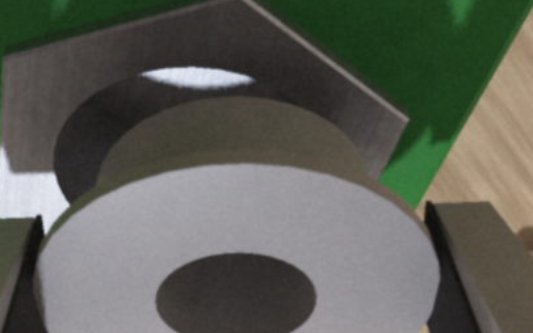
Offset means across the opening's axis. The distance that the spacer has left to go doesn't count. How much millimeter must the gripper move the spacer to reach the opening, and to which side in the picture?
5.3 mm to the left

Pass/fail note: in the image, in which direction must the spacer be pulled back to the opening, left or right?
Left

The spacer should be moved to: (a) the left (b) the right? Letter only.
a
